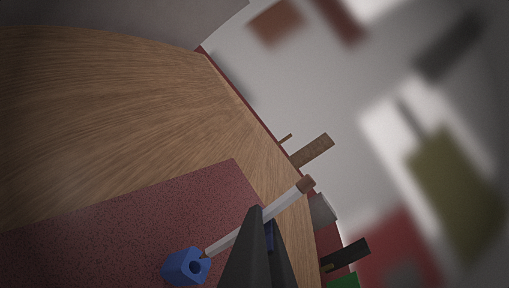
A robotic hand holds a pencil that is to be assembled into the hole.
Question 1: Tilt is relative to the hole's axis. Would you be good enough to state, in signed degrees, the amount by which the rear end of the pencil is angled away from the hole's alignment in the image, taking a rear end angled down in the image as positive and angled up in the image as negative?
-10°
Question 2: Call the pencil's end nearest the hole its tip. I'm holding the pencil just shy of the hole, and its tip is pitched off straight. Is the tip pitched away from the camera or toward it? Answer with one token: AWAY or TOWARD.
TOWARD
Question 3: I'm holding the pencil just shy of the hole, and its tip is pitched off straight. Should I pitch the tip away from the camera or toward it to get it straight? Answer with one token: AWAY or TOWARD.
AWAY
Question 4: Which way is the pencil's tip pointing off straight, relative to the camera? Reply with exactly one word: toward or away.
toward
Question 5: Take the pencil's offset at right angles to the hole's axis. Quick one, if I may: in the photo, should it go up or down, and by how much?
Down, 7.8 mm
